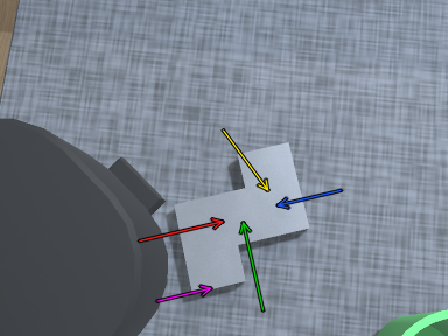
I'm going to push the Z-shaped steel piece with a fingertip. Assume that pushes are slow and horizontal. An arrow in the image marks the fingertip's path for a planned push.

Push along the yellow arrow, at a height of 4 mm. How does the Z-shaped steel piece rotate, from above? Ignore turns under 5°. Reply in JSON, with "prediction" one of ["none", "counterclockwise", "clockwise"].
{"prediction": "clockwise"}
